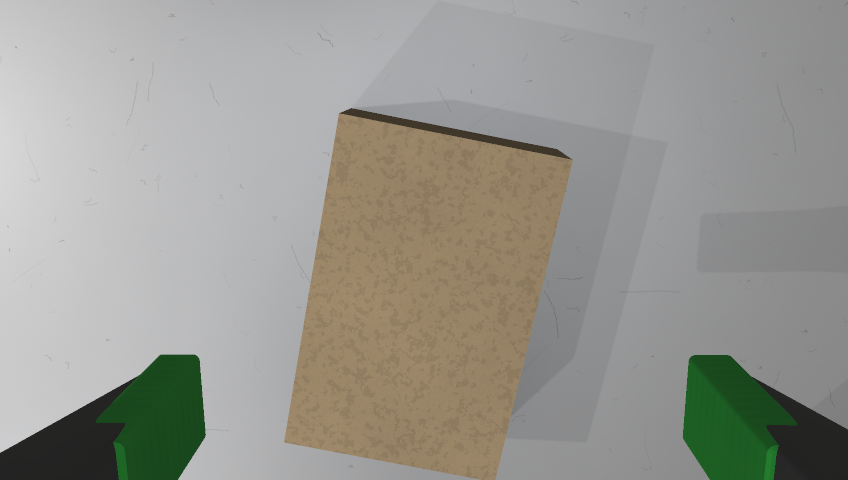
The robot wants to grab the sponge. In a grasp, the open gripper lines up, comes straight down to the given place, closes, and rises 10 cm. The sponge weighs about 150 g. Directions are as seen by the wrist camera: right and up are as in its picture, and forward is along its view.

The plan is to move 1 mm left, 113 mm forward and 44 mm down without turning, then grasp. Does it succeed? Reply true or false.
false

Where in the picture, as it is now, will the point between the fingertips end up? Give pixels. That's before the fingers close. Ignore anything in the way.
[429, 455]
